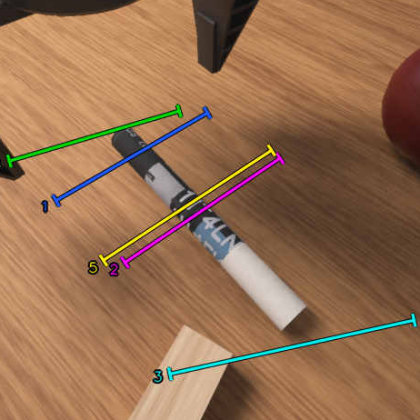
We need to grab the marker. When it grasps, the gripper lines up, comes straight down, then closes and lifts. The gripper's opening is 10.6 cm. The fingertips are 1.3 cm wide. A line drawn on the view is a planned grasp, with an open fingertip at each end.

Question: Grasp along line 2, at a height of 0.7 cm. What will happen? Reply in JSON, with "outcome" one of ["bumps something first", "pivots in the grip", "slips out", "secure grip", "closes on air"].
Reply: {"outcome": "secure grip"}
